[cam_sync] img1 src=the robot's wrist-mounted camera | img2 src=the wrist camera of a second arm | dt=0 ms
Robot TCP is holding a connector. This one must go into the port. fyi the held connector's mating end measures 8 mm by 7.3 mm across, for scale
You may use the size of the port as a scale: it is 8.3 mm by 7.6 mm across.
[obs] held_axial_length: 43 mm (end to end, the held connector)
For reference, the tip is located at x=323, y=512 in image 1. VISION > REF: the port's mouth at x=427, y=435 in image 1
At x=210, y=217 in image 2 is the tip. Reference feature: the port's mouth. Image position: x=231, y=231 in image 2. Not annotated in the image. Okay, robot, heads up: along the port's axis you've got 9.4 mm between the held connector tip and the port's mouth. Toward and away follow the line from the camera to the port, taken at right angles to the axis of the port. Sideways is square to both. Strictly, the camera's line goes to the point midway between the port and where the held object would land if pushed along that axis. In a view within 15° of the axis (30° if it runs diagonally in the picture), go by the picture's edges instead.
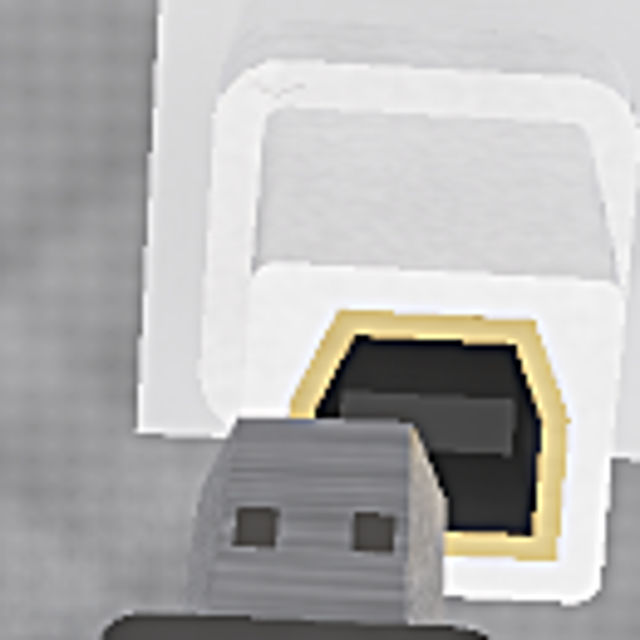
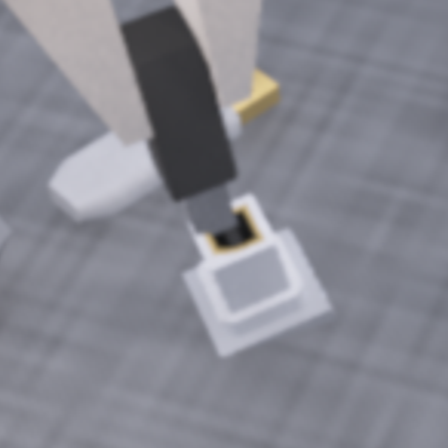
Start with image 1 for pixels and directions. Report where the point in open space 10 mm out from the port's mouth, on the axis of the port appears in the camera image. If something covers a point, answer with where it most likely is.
x=436, y=607
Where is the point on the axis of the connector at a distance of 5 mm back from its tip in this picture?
x=313, y=618
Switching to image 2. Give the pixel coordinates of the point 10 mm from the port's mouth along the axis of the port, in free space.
x=216, y=195
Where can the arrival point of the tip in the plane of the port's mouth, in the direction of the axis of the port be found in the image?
x=224, y=252
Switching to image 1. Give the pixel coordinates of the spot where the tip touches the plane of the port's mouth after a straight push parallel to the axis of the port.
x=326, y=358
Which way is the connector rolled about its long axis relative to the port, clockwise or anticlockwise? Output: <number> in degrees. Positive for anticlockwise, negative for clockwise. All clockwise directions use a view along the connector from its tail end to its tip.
2
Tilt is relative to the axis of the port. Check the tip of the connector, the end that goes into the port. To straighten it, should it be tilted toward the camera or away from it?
Away from it
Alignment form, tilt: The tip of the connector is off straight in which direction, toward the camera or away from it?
The tip is off straight by 4° toward the camera.
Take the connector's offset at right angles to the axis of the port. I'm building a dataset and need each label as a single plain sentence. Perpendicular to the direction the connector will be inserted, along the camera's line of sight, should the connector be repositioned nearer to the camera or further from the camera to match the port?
It should be repositioned further from the camera.
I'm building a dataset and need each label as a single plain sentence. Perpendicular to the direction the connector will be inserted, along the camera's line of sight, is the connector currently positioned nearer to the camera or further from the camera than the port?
It is positioned nearer to the camera.
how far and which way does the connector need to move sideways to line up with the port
4 mm right
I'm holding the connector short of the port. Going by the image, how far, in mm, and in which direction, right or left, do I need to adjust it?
4 mm, right
